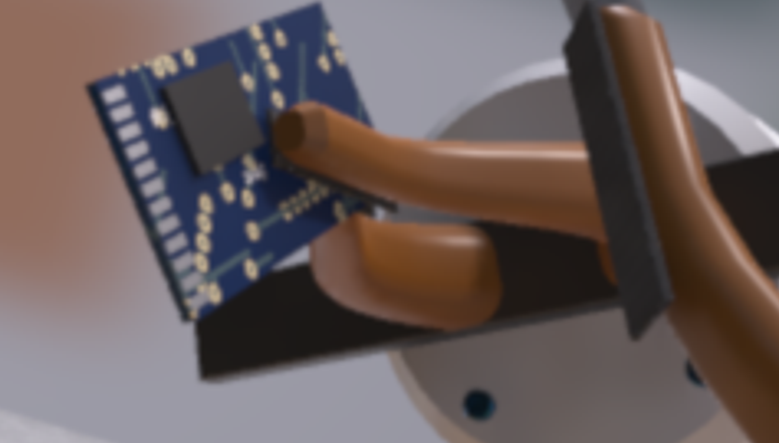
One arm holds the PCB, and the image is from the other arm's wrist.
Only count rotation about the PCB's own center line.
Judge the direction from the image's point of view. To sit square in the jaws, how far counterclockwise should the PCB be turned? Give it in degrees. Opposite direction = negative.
-2.8
